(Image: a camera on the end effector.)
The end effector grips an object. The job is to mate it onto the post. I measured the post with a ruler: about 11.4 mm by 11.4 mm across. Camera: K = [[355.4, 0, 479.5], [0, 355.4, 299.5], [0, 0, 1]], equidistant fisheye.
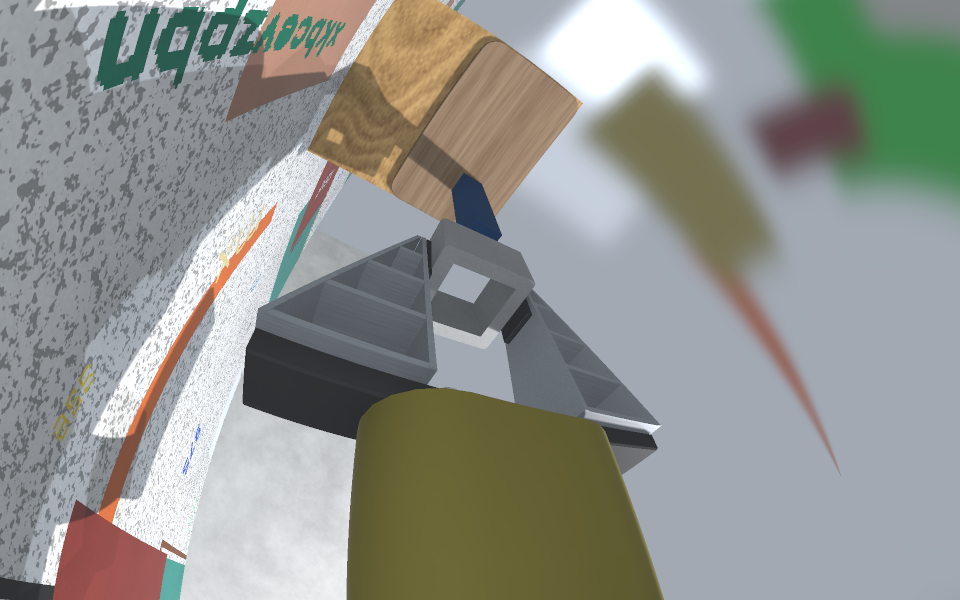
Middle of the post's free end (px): (480,239)
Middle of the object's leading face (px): (462,271)
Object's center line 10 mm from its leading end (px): (465,286)
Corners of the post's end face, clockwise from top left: (476,220), (502,235), (484,258), (459,244)
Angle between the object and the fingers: 2 degrees
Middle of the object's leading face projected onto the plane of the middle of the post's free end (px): (461,264)
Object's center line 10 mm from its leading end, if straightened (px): (464,286)
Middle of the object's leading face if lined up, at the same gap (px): (482,245)
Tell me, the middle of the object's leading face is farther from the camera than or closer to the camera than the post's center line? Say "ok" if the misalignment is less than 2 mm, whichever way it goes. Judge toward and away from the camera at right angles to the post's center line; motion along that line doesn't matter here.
Farther
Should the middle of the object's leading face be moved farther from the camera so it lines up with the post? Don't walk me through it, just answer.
No
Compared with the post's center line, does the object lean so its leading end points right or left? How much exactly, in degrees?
1 degree left
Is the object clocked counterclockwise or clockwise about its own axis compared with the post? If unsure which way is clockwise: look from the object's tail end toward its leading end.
Counterclockwise
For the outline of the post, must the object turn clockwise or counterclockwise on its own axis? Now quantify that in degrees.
5 degrees clockwise
